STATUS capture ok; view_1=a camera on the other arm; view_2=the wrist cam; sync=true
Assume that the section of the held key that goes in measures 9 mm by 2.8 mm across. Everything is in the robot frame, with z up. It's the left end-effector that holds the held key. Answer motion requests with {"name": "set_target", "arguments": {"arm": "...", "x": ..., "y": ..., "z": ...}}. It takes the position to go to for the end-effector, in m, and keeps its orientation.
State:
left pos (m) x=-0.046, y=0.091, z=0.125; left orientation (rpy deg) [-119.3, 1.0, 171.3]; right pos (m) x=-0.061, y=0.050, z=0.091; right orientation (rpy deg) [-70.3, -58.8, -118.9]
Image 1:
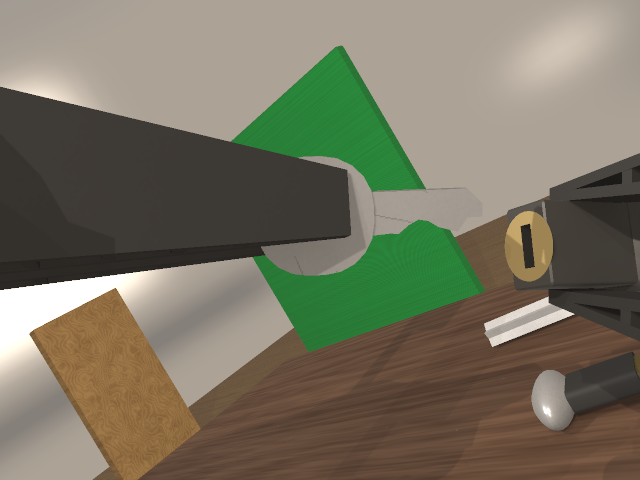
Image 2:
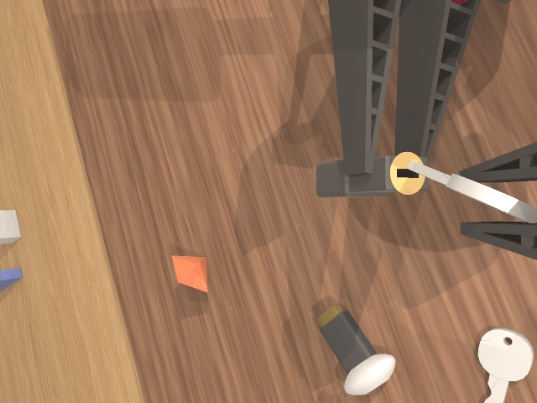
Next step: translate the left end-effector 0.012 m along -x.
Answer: {"name": "set_target", "arguments": {"arm": "left", "x": -0.058, "y": 0.091, "z": 0.125}}
